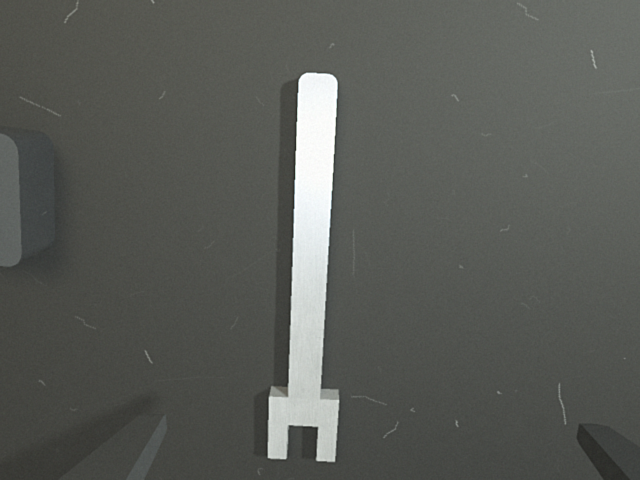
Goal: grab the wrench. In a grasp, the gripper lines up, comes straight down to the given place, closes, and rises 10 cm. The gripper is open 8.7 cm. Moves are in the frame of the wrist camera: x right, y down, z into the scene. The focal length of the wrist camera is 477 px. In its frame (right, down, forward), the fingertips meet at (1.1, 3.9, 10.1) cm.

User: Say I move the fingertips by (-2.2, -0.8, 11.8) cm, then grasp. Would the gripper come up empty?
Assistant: Yes.

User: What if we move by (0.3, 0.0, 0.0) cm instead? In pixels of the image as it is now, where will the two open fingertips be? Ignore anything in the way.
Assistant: (180, 421) and (591, 430)

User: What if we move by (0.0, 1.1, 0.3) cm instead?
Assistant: (171, 468) and (569, 478)
